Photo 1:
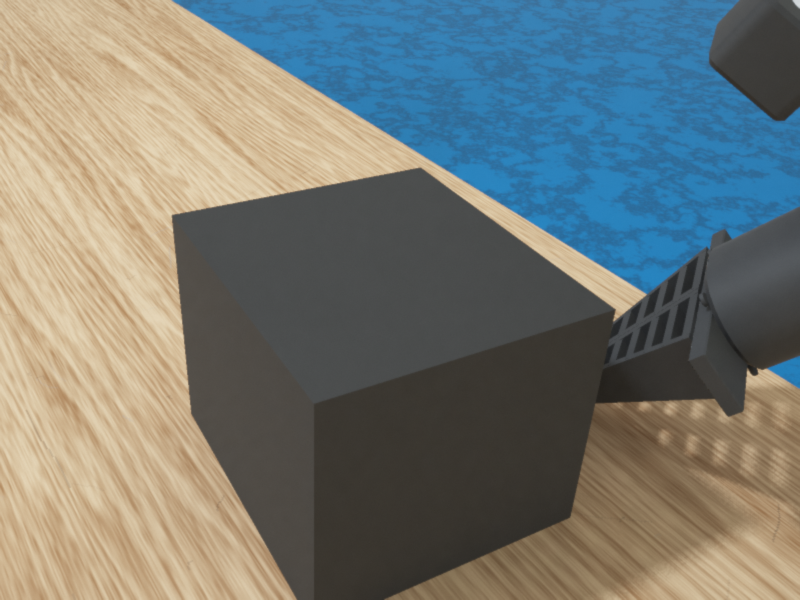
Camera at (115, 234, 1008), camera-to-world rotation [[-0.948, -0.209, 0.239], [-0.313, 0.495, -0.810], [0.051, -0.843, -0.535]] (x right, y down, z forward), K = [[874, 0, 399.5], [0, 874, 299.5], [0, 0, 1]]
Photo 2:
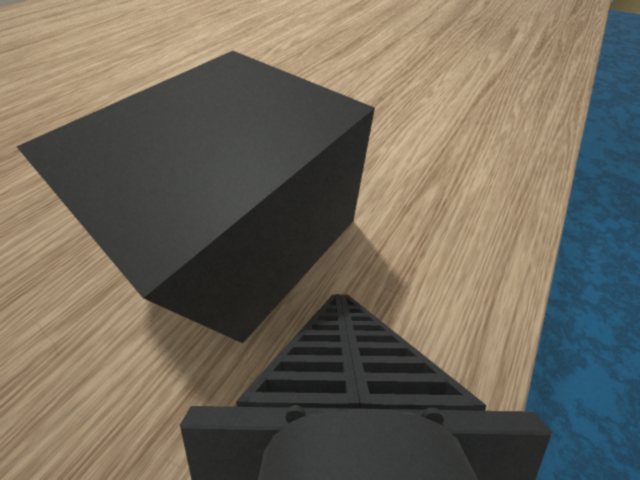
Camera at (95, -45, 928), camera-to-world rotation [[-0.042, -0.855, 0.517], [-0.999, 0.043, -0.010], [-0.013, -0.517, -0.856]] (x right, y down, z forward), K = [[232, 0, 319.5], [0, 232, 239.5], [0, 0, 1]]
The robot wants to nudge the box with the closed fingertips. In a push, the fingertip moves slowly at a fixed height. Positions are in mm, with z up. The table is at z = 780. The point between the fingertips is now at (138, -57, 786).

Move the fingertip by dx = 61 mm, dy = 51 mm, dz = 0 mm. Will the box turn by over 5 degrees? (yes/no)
yes
